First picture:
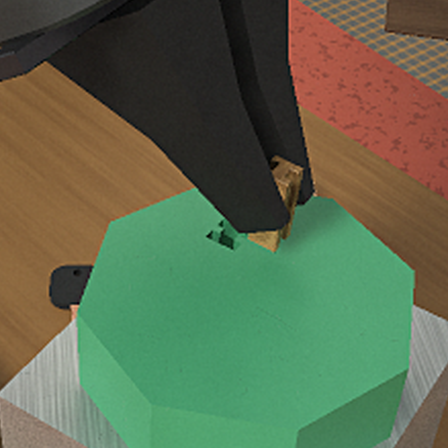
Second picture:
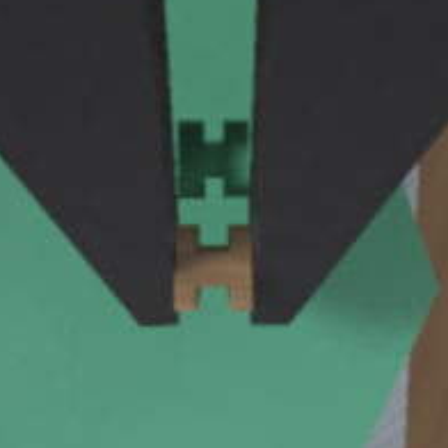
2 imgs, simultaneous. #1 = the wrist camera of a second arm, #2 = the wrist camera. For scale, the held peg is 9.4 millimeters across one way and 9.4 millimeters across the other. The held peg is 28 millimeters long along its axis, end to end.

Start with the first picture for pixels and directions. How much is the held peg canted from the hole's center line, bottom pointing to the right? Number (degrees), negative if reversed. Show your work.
Bottom at [268, 237]
20 mm back along its center line: [277, 189]
If it were straight, that would be at [275, 187]
The difference has a component of 3.0 px to the right
At about 3.42 px/mm, that's 3.0 / 3.42 = 0.9 mm
Its tail end leans asin(0.9 / 20) = 3° that way, so its bottom points to the left
Answer: -3

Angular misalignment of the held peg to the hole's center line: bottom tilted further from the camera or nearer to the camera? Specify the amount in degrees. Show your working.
If it were straight, the held peg would be seen about 47° from end-on
It's seen about 46° from end-on
Its tail end leans 47 - 46 = 1° nearer to the camera, so its bottom points further from the camera
Answer: further, 1°

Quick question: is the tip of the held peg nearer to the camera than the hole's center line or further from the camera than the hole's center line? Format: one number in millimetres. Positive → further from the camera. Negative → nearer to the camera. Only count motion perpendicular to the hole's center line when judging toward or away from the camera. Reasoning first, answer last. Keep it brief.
Bottom at [268, 237], hole at [229, 234]
Gap along the axis ≈ 6.3 mm
Pushed straight in, it lands at [267, 252]
Its miss has a component of 14.3 px nearer to the camera
Scale that way ≈ 2.19 px/mm
Offset = 14.3 / 2.19 = 6.5 mm
Answer: -6.5
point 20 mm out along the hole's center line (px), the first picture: [233, 185]
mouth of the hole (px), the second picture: [213, 159]
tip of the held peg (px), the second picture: [213, 258]
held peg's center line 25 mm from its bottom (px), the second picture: [214, 268]
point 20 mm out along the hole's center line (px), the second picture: [213, 142]
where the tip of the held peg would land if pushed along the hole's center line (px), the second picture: [213, 258]
